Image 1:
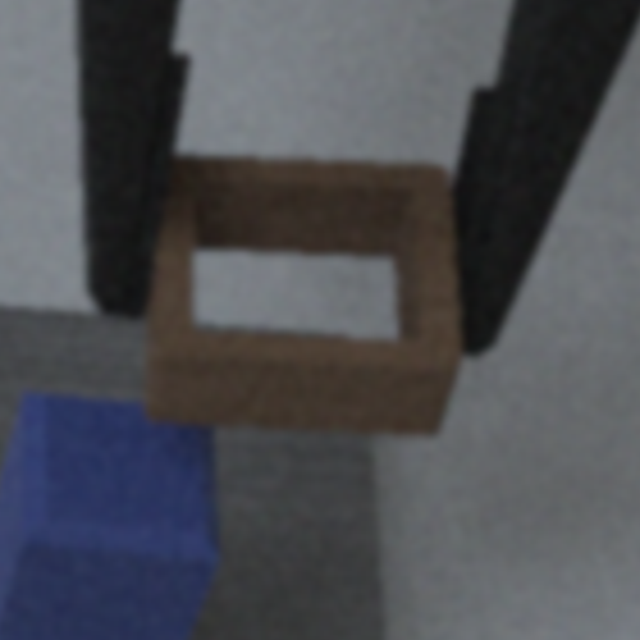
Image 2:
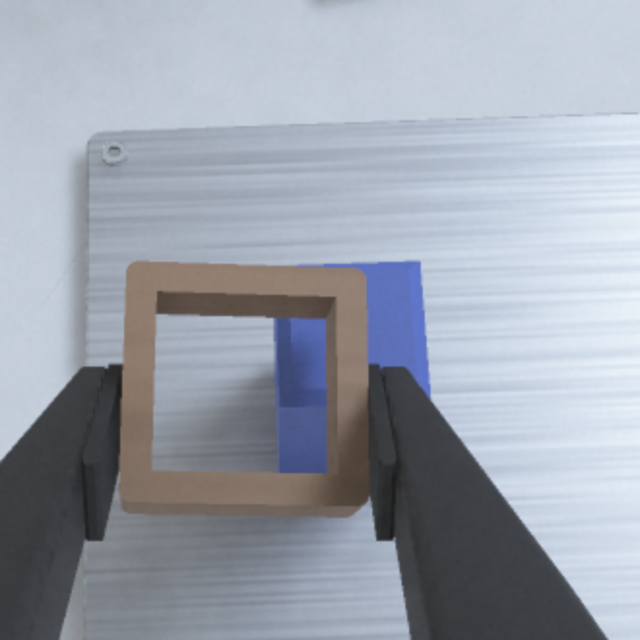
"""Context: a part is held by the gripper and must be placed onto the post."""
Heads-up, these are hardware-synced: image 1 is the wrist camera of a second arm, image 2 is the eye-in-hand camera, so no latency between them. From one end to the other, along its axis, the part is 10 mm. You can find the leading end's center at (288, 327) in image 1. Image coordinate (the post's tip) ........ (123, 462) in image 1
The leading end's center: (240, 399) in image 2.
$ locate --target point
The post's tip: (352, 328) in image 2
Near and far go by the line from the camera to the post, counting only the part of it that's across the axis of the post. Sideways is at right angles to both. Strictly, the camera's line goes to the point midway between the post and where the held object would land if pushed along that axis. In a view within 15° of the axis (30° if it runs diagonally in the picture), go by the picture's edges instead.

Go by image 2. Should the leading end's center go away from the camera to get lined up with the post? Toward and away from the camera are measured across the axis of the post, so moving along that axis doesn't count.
Yes

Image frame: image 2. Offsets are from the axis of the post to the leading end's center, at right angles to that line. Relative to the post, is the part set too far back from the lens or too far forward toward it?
Too far forward toward the lens, 14.1 mm.
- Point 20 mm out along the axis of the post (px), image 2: (360, 277)
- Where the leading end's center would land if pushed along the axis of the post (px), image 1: (265, 387)
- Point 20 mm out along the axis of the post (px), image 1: (165, 338)
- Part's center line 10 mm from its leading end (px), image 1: (305, 259)
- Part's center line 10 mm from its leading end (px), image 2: (246, 381)
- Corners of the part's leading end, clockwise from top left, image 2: (127, 285), (354, 292), (357, 518), (119, 514)

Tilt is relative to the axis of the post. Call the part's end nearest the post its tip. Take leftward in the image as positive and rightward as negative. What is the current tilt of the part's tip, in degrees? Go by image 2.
6°

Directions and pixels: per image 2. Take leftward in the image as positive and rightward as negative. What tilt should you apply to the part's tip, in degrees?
-6°
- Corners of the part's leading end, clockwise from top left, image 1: (147, 223), (429, 235), (441, 439), (142, 424)
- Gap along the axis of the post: 9.7 mm
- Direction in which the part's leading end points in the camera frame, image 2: [-0.10, 0.27, 0.96]

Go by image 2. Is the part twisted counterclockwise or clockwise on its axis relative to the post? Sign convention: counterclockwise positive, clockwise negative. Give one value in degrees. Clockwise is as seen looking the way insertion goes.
-2
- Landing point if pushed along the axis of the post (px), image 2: (242, 418)

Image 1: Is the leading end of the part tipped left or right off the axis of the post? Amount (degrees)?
6° right

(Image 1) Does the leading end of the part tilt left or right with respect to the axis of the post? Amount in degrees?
6° right
